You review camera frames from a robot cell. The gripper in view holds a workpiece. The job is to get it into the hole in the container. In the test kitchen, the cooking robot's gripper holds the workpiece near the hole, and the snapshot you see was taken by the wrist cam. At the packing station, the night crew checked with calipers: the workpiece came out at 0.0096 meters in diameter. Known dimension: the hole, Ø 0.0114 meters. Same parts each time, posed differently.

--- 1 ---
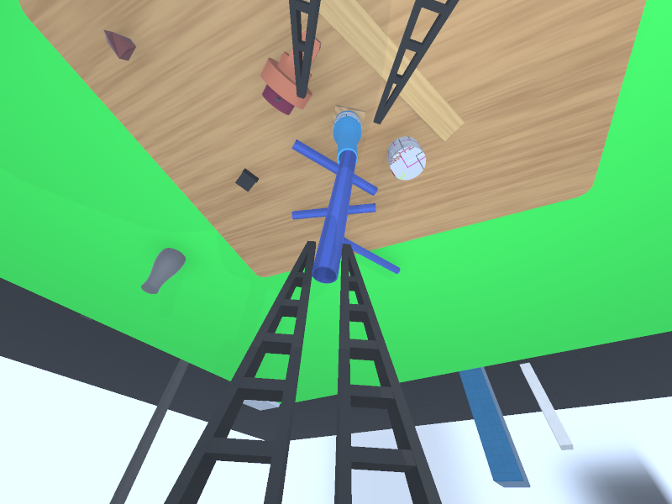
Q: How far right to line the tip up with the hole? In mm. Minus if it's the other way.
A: -1.0

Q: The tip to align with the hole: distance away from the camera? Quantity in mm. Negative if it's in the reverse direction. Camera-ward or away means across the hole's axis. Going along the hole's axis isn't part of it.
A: +5.8

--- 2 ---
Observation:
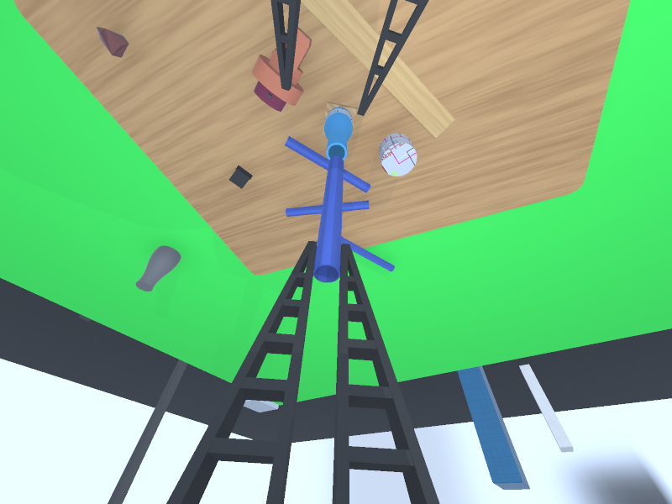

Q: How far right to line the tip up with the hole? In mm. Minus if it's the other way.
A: -0.3

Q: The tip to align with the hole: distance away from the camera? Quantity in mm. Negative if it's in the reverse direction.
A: -0.3

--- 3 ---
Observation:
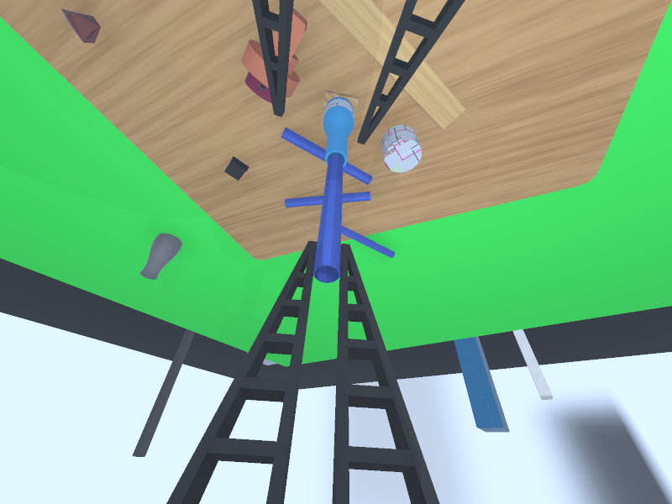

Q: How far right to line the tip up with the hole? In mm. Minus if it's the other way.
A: +0.1

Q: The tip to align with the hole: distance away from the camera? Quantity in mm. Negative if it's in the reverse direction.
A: +0.4

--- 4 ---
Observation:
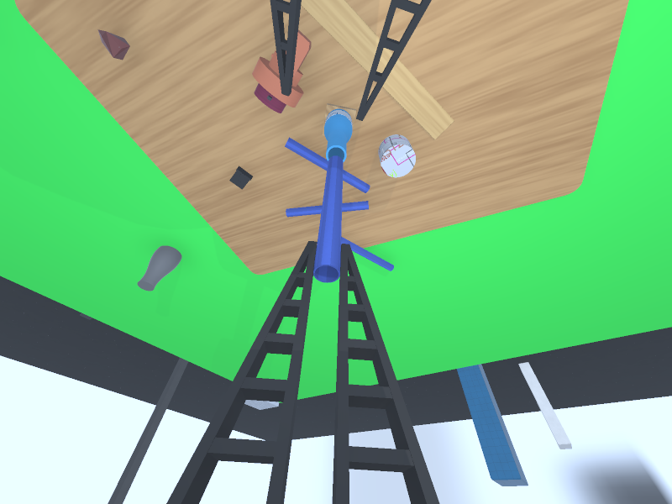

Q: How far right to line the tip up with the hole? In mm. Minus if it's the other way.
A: 0.0

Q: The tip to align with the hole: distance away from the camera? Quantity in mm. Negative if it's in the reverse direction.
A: +1.9

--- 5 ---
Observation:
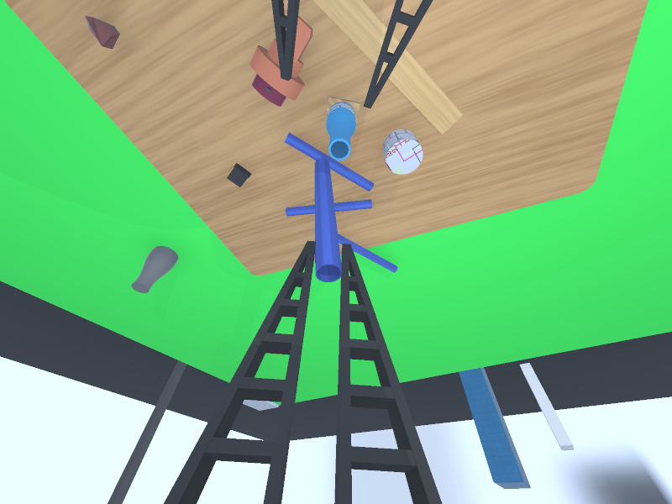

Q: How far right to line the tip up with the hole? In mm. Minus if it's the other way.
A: +10.0

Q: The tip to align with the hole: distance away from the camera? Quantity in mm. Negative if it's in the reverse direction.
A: -8.2

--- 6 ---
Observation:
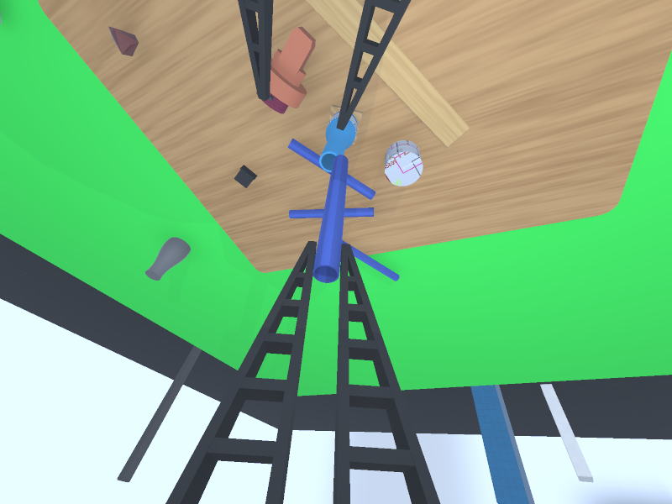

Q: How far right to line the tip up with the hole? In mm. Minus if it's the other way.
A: -6.5

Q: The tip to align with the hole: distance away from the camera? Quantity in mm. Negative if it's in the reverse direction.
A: +4.1
